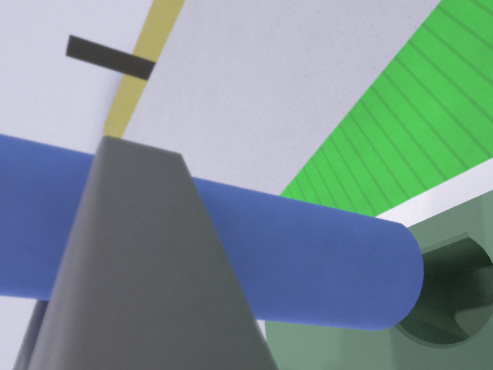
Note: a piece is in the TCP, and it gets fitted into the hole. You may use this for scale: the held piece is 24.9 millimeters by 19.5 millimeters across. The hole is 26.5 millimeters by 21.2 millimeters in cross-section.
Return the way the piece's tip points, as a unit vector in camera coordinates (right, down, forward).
[0.92, 0.16, 0.35]
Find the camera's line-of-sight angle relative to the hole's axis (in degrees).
36
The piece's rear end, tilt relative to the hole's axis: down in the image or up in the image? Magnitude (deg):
0°
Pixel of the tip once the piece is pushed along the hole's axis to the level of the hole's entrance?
(430, 281)
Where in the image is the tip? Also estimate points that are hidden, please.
(370, 271)
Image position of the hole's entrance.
(431, 284)
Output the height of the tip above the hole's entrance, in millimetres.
18.6
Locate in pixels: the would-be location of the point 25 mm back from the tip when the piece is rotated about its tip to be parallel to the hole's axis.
(274, 255)
